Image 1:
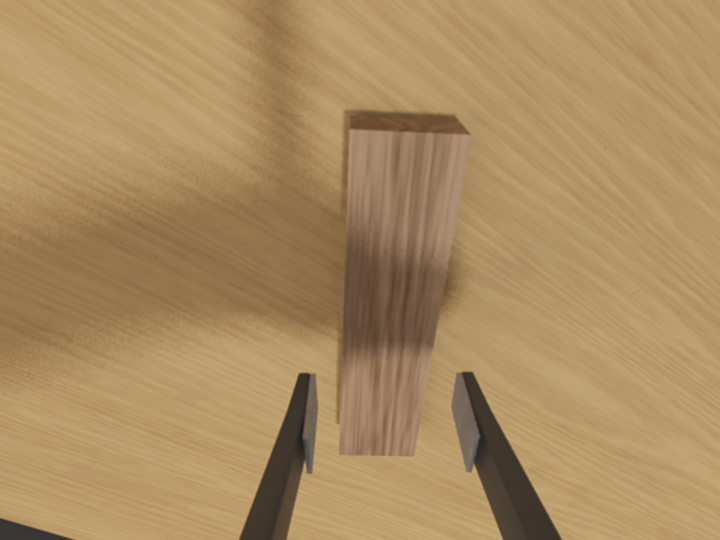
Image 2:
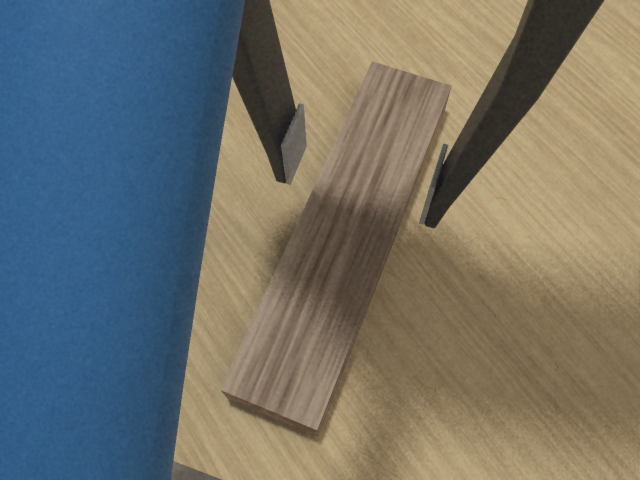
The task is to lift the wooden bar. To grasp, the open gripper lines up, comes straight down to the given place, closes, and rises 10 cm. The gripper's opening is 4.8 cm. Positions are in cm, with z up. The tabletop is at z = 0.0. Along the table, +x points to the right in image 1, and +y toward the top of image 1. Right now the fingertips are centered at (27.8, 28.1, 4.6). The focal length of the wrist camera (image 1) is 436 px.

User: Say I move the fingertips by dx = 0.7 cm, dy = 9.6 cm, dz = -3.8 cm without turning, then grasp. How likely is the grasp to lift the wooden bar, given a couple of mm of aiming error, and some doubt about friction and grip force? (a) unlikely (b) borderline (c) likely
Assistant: a
